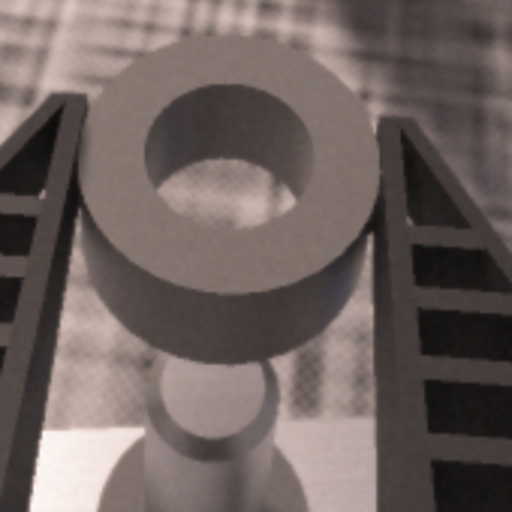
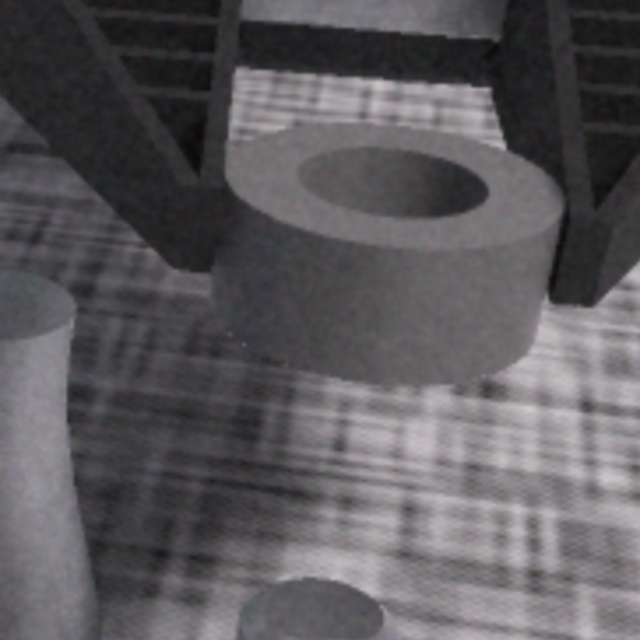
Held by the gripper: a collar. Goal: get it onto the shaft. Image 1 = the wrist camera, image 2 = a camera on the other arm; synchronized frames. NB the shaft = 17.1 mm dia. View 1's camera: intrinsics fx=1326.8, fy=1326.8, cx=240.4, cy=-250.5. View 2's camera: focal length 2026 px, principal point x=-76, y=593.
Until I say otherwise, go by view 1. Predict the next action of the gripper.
It's lined up and straight, so slide it straight on.
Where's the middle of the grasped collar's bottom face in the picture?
x=224, y=227
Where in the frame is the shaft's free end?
x=213, y=384
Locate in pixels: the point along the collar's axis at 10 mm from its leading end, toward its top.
x=228, y=173
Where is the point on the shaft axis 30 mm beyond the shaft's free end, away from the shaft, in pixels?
x=222, y=251
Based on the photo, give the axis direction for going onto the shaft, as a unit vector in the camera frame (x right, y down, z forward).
[-0.05, 0.79, 0.61]
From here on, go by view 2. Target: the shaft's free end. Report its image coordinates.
x=322, y=610
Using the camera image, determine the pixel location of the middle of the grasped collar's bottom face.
x=370, y=313
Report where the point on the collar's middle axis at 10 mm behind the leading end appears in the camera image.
x=386, y=217
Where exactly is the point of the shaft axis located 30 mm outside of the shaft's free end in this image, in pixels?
x=363, y=358
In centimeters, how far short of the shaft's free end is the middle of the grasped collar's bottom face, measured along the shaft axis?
3.5 cm
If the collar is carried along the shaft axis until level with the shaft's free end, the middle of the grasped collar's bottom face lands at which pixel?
x=321, y=610
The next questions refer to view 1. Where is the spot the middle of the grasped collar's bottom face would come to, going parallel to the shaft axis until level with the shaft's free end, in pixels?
x=213, y=385
